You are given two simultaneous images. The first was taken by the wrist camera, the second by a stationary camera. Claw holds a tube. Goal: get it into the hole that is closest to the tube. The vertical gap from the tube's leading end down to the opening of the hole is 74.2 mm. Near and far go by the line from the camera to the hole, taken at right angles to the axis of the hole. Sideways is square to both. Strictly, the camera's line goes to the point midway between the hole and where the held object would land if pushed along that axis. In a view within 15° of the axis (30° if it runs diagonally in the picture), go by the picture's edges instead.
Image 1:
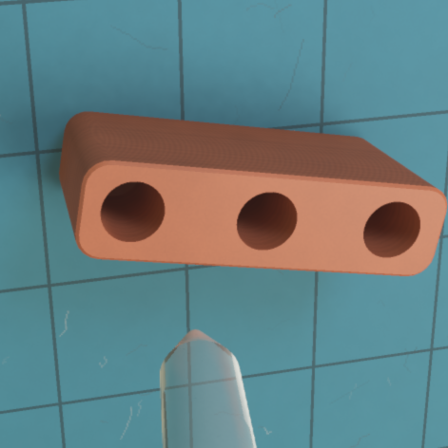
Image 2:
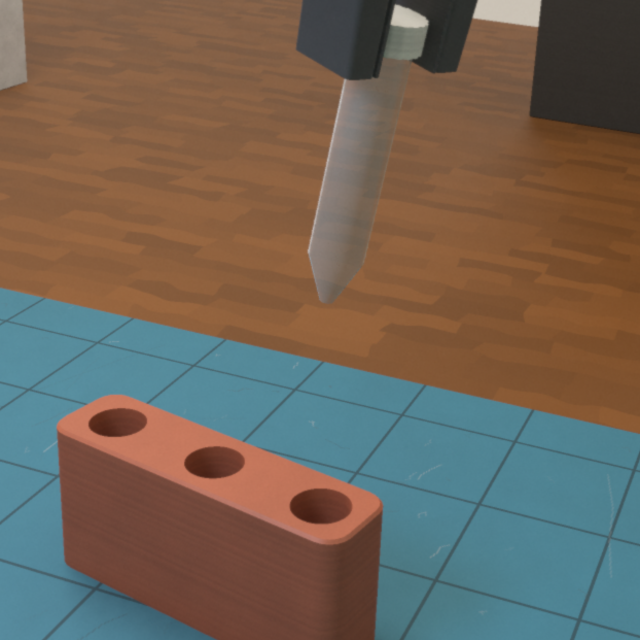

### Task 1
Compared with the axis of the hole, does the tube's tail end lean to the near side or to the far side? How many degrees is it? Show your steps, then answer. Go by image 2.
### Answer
If it were straight, the tube would be seen about 66° from end-on
It's seen about 61° from end-on
Its tail end leans 66 - 61 = 5° to the near side, so its tip points to the far side
=> 5 degrees to the near side
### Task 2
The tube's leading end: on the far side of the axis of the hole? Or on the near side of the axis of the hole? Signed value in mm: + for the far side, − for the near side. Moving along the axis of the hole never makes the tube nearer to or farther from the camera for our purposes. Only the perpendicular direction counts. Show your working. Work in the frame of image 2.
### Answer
Image 2: tip at [326, 300], hole at [321, 505]
Image 1: tip at [195, 337], hole at [132, 212]
Let g be the gap along the axis, d the offset away from image 2's camera, and s the offset to the right in image 2
s ≈ -0.9 mm
In image 2 it looks 62.7 mm out along the axis: 0.83 g + 0.56 d = 62.7
In image 1 it looks 32.8 mm out along the axis: 0.42 g + 0.91 d + 0.05 s = 32.8
Solving: g = 74.3 mm, d = 1.8 mm
=> +1.8
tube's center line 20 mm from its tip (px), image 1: [201, 387]
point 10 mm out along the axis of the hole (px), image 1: [138, 224]
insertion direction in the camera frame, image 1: [-0.17, -0.32, 0.93]
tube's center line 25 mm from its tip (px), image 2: [342, 229]
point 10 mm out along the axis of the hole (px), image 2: [322, 480]
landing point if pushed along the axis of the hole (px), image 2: [318, 502]
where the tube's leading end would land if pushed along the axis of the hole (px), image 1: [138, 216]
